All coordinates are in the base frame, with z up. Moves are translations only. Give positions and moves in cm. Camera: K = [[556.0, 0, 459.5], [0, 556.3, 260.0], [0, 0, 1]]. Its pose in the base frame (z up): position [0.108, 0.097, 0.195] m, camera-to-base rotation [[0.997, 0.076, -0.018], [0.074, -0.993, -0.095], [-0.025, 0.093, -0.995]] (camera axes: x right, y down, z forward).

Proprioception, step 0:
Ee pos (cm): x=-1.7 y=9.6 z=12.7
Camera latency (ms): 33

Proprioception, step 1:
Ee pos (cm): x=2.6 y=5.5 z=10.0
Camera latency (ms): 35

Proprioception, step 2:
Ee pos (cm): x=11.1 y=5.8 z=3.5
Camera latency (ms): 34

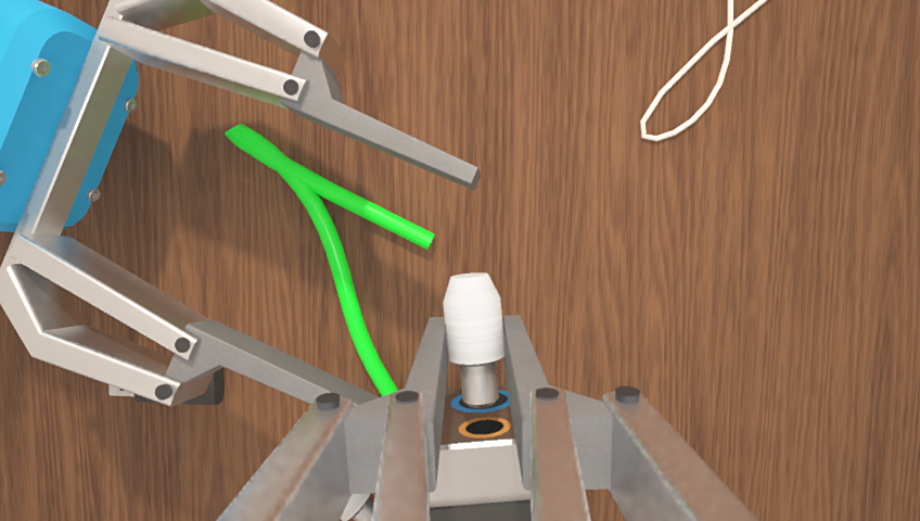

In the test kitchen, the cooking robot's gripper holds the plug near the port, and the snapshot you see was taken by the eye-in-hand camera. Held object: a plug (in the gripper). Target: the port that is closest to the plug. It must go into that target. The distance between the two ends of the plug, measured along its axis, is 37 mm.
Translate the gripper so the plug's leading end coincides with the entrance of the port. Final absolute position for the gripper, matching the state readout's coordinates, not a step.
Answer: x=11.2 y=5.1 z=3.5
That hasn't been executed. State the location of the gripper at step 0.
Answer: x=-1.7 y=9.6 z=12.7
